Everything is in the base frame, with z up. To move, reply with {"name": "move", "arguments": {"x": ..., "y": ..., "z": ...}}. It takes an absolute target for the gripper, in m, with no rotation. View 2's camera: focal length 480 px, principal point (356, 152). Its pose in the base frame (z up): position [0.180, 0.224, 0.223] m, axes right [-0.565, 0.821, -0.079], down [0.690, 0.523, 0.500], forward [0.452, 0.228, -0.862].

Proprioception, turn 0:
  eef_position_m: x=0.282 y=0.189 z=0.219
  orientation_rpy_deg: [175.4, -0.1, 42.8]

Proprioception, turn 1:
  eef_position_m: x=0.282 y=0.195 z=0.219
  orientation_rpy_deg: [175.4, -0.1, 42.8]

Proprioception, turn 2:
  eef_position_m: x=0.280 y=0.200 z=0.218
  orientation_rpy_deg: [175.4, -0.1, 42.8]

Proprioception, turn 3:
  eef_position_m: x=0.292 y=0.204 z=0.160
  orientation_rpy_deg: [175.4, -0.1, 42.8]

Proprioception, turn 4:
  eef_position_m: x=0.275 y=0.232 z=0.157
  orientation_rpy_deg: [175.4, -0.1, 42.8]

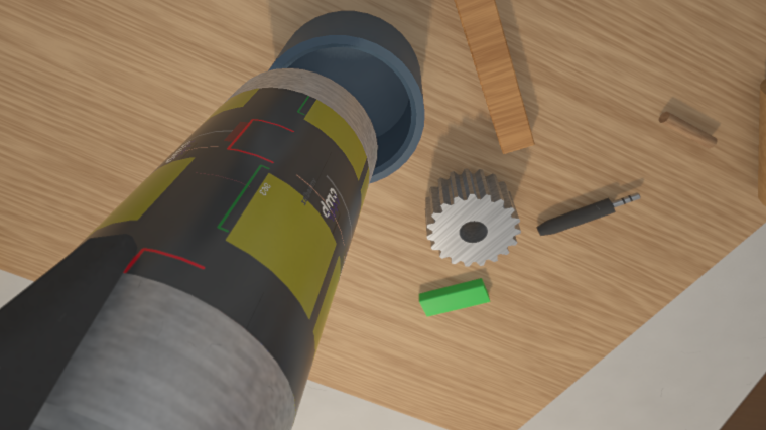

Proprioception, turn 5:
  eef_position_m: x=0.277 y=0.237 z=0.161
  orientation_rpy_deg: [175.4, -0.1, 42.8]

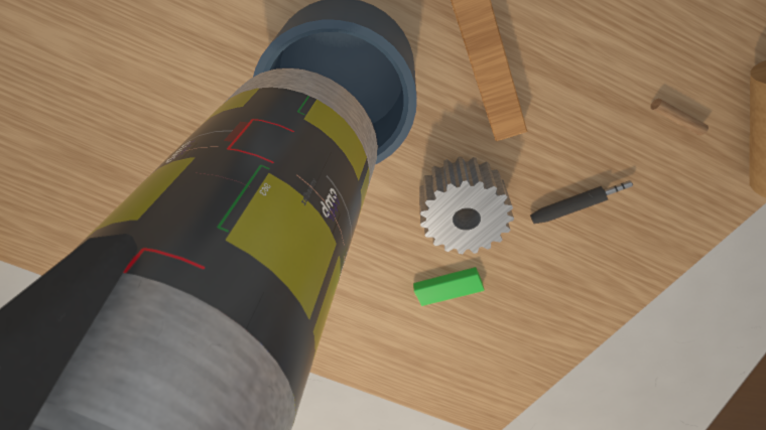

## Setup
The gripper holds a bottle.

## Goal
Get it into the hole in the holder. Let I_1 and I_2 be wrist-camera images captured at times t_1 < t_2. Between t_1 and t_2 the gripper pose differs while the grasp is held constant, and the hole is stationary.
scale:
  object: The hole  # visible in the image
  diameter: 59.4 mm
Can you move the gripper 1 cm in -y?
{"name": "move", "arguments": {"x": 0.277, "y": 0.227, "z": 0.161}}

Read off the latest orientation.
[175.4, -0.1, 42.8]
